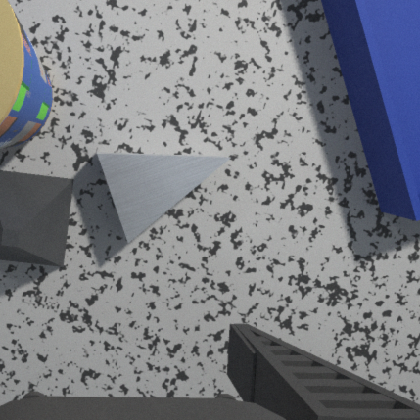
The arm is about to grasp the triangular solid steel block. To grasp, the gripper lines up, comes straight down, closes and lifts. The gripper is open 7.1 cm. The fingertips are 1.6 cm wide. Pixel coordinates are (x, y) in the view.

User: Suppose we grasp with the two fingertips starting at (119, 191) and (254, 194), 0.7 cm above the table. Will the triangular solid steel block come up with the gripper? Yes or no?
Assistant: No
